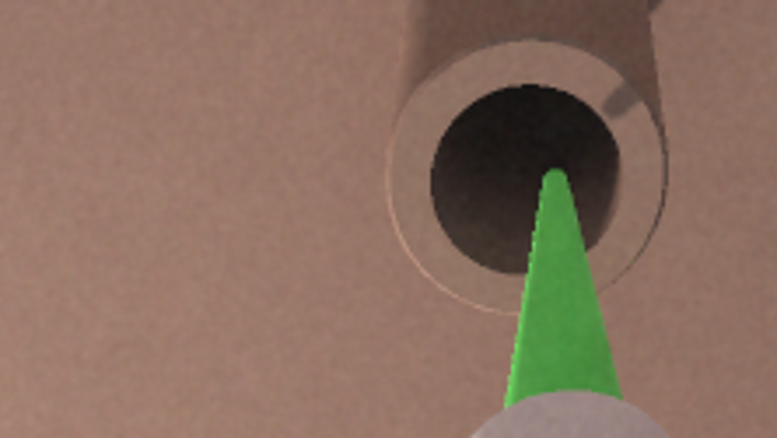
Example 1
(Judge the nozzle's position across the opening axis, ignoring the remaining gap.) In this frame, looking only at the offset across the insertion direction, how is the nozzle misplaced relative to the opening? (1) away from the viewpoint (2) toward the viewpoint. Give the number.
2
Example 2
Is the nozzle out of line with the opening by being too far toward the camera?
Yes
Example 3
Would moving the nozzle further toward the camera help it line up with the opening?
No
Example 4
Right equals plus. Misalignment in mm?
2.2 mm
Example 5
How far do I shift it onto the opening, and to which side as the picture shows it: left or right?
2.2 mm to the left
